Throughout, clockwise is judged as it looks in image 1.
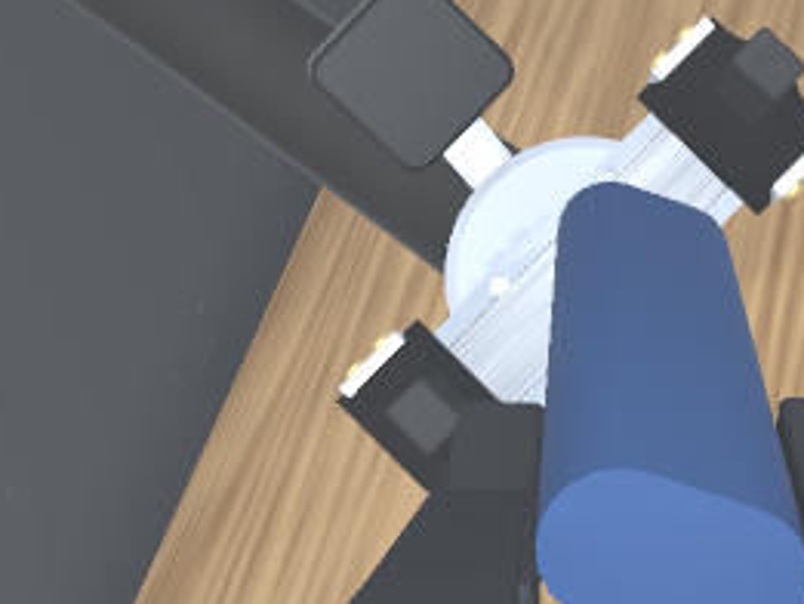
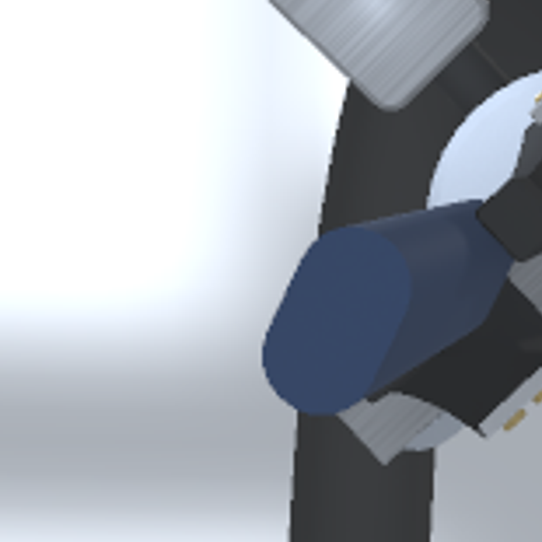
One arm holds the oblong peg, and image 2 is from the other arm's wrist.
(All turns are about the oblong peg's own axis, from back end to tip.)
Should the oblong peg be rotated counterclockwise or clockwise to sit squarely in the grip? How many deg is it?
21° counterclockwise
